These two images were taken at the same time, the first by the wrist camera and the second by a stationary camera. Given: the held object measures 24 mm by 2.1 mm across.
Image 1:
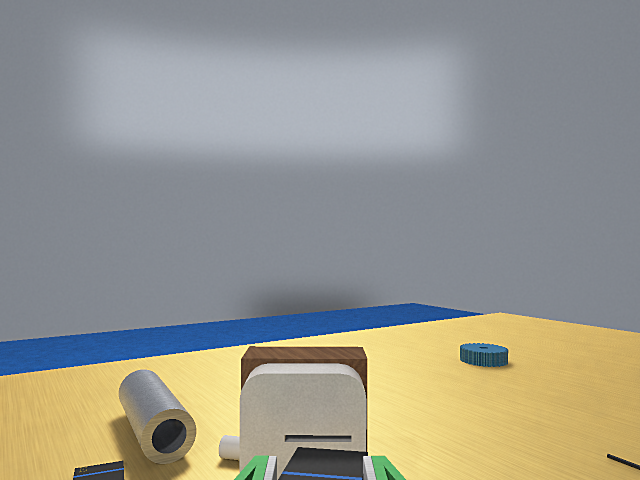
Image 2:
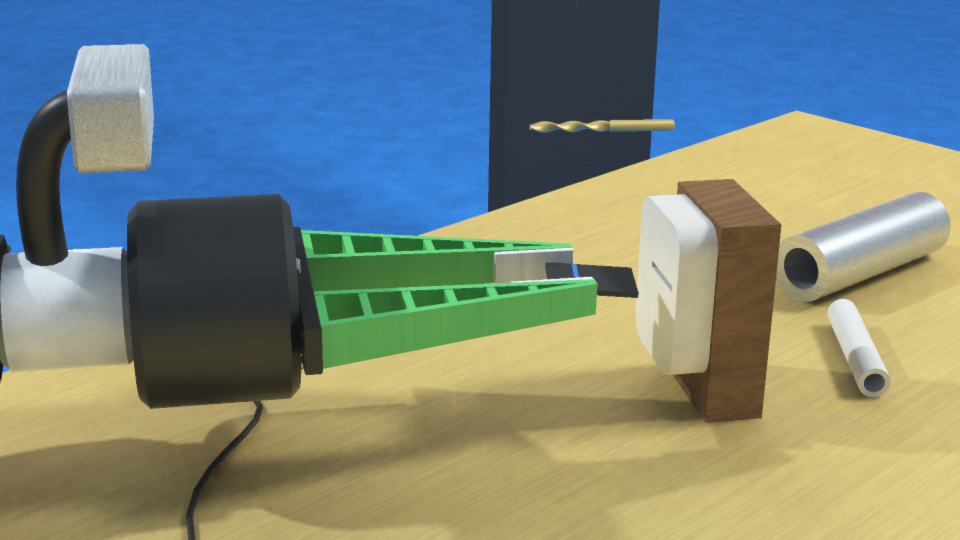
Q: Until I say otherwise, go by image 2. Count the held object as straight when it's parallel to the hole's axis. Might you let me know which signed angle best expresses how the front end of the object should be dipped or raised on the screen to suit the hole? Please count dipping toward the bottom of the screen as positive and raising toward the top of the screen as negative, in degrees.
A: -7.1°
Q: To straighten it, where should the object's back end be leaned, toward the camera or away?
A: It should be leaned toward the camera.
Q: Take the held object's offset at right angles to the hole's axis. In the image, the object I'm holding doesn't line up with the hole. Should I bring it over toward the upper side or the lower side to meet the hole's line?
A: upper
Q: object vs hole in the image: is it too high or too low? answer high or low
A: low
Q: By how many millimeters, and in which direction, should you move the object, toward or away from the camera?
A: 4.5 mm away from the camera
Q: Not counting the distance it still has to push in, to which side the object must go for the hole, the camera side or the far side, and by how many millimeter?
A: To the far side, 4.5 mm.
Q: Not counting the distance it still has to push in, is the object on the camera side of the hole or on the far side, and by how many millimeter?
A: On the camera side, 4.5 mm.
